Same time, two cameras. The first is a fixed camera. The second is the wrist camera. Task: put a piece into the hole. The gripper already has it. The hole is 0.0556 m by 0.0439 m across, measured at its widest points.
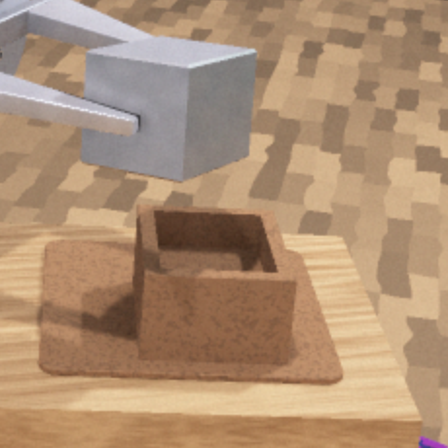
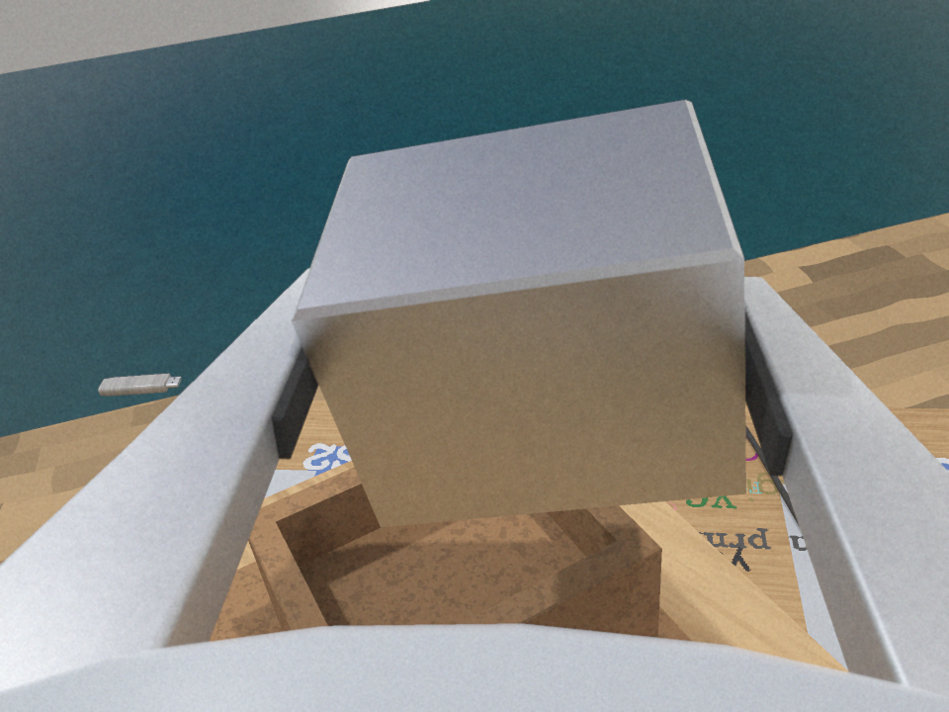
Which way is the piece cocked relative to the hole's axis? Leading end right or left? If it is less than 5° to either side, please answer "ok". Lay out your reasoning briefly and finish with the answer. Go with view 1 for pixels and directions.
Leading end at (166, 161)
30 mm back along its center line: (171, 81)
If it were straight, that would be at (172, 83)
The difference has a component of 1.0 px left
At about 2.76 px/mm, that's 1.0 / 2.76 = 0.4 mm
Its top leans asin(0.4 / 30) = 1° that way, so its leading end points right
=> ok
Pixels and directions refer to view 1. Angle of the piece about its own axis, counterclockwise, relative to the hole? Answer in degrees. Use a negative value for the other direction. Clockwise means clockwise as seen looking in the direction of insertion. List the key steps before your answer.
Across its leading end, its midline runs from (120, 152) to (214, 170)
Matched to the hole, that would run from (113, 158) to (219, 163)
So it's rolled about 33° clockwise
=> -33
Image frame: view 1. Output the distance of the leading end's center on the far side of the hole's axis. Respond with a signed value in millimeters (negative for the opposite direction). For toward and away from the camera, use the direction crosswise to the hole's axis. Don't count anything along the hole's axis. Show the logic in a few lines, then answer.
View 1: leading end at (166, 161), hole at (213, 240)
View 2: leading end at (555, 416), hole at (439, 530)
Let g be the gap along the axis, d the offset away from view 1's camera, and s the offset to the right in view 1
s ≈ -19.9 mm
In view 1 it looks 27.5 mm out along the axis: 0.92 g + 0.4 d + 0.01 s = 27.5
In view 2 it looks 21.9 mm across the axis (right is positive): -0.97 d - 0.24 s = 21.9
Solving: g = 37.8 mm, d = -17.7 mm
=> -17.7
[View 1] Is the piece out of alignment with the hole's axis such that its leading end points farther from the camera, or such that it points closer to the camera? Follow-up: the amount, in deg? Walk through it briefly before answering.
If it were straight, the piece would be seen about 70° from end-on
It's seen about 77° from end-on
Its top leans 77 - 70 = 7° farther from the camera, so its leading end points closer to the camera
=> 7° closer
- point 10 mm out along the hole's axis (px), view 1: (215, 216)
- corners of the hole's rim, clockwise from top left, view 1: (153, 210), (260, 214), (278, 272), (160, 268)
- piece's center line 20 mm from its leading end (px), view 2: (535, 321)
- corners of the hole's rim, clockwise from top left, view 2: (275, 521), (502, 420), (616, 540), (355, 679)
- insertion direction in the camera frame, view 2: [0.10, 0.80, 0.59]
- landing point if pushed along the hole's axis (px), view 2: (563, 567)
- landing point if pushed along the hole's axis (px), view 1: (159, 254)
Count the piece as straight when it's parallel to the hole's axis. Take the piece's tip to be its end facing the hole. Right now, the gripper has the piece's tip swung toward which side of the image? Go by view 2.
Right
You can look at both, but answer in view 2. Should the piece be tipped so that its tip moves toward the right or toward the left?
Its tip should move toward the left.
